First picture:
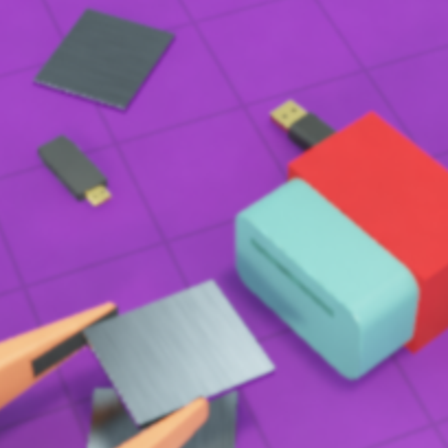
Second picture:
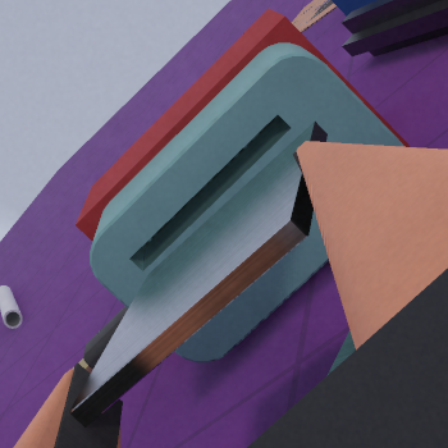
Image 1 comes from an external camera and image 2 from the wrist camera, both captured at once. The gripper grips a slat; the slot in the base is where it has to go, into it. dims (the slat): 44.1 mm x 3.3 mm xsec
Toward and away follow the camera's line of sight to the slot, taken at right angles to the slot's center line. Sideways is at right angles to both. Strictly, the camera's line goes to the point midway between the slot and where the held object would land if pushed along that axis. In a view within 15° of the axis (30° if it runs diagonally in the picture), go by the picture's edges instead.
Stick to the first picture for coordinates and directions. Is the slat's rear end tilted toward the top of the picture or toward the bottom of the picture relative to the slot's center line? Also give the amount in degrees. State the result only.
Up, 12 deg
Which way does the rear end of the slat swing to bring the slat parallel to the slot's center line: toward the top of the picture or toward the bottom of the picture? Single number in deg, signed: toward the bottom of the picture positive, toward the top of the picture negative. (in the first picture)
12
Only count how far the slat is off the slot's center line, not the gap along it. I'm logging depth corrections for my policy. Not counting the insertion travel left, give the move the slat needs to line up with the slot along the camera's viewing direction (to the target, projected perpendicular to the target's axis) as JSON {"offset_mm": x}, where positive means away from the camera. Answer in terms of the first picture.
{"offset_mm": 3.1}
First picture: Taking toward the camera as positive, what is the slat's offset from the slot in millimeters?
3.1 mm
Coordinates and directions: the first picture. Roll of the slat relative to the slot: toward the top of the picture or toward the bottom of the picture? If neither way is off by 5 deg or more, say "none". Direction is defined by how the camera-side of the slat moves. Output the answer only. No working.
none
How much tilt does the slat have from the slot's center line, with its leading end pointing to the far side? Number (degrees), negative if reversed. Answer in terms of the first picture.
-2
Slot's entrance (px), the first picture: [290, 276]
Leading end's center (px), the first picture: [242, 326]
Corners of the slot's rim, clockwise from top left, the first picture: [249, 235], [333, 311], [333, 318], [249, 243]
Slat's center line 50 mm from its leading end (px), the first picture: [112, 377]
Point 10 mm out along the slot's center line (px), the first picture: [269, 290]
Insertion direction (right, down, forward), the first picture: [0.76, -0.47, 0.45]
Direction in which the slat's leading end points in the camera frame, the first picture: [0.87, -0.30, 0.39]
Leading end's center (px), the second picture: [234, 206]
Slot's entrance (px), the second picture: [208, 194]
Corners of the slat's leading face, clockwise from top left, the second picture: [148, 273], [314, 120], [327, 133], [160, 285]
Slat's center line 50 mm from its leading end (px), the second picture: [182, 326]
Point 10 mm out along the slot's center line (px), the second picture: [210, 206]
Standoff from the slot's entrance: 27.4 mm
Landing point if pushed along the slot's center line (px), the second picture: [227, 174]
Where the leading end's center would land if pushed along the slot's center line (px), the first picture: [301, 285]
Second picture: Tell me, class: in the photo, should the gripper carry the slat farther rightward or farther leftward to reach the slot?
It should carry it farther leftward.
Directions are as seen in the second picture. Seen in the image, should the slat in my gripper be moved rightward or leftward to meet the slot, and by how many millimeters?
Leftward, 3.9 mm
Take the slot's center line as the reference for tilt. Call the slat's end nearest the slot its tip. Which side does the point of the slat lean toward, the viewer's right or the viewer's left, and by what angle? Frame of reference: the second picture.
The viewer's right, 11°
